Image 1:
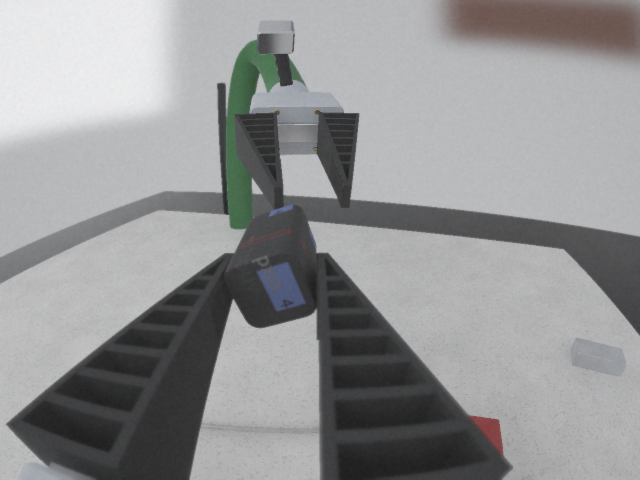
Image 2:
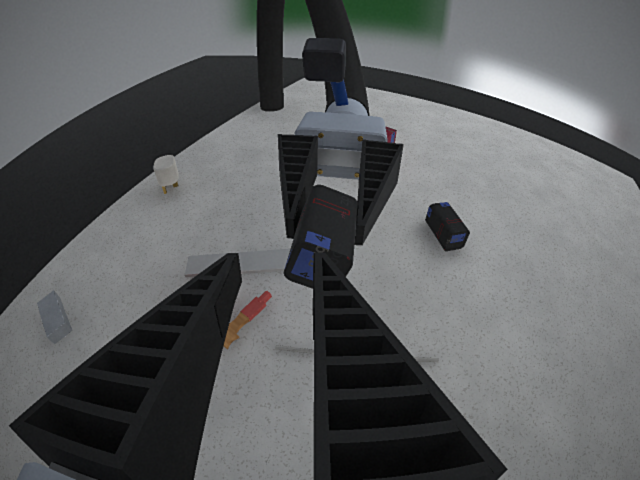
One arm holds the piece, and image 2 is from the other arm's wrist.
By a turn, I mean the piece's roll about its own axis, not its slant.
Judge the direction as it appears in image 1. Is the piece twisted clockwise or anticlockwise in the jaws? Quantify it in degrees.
19° anticlockwise

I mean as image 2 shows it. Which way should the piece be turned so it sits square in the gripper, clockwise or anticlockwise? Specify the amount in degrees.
19° anticlockwise
